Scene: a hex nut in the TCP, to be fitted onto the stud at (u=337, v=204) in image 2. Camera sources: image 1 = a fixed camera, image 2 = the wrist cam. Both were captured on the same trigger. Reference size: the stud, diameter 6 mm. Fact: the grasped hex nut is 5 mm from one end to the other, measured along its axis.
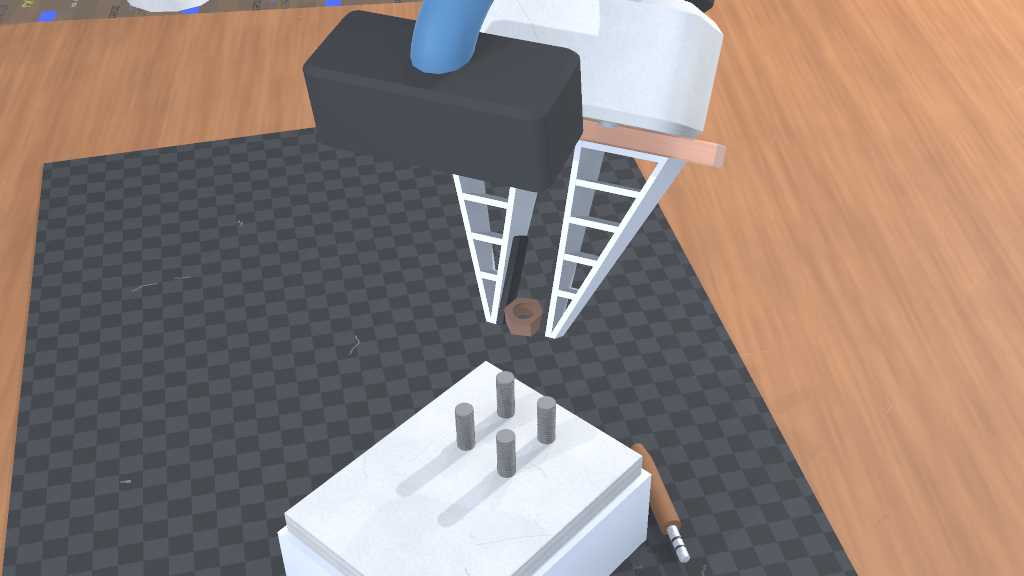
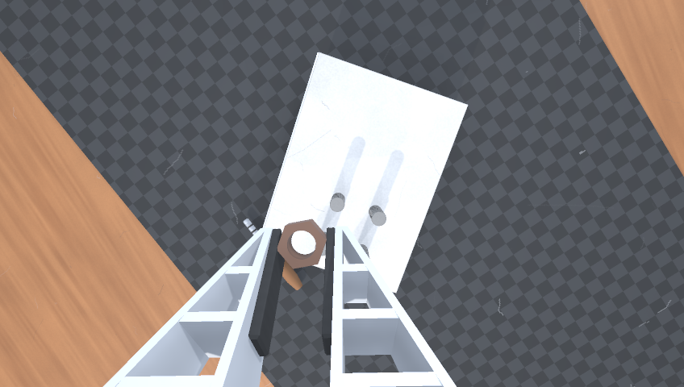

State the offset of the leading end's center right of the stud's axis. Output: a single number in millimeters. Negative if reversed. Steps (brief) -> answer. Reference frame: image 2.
Leading end at [304, 240], stud at [337, 204]
Gap along the axis ≈ 45.9 mm
Pushed straight on, it lands at [321, 207]
Its miss has a component of 16.1 px left
Scale that way ≈ 2.57 px/mm
Offset = 16.1 / 2.57 = 6.3 mm
=> -6.3
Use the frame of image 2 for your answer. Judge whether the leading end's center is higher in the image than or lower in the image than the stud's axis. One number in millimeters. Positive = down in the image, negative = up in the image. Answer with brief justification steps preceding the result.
Leading end at [304, 240], stud at [337, 204]
Gap along the axis ≈ 45.9 mm
Pushed straight on, it lands at [321, 207]
Its miss has a component of 3.1 px down in the image
Scale that way ≈ 2.53 px/mm
Offset = 3.1 / 2.53 = 1.2 mm
=> 1.2
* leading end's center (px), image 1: [524, 323]
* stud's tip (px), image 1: [505, 435]
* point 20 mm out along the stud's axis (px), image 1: [504, 387]
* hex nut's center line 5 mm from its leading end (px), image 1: [523, 310]
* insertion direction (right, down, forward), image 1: [0.02, 0.77, 0.64]
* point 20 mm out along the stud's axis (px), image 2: [335, 214]
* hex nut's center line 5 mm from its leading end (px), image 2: [301, 244]
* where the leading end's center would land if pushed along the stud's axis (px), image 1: [526, 438]
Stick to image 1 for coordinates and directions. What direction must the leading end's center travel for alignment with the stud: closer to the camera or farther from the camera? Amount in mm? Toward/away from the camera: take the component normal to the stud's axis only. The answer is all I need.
farther, 1.4 mm
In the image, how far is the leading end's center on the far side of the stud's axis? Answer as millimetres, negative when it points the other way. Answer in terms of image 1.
-1.4
